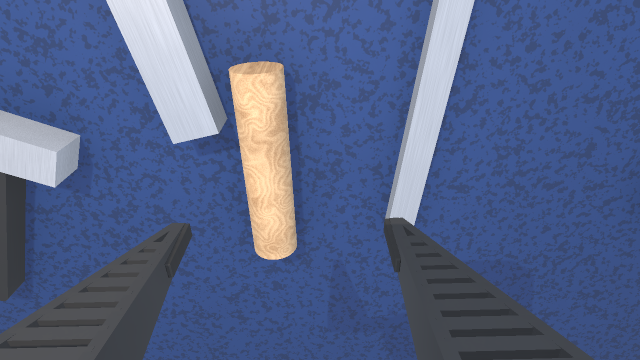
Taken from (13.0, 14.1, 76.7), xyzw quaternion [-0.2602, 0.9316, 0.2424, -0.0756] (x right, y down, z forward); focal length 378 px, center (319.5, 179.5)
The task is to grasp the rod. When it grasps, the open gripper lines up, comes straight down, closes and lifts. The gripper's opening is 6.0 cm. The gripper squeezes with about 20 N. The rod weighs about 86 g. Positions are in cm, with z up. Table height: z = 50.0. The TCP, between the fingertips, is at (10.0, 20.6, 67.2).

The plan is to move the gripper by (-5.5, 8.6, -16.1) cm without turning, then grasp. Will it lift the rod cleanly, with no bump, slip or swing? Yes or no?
No
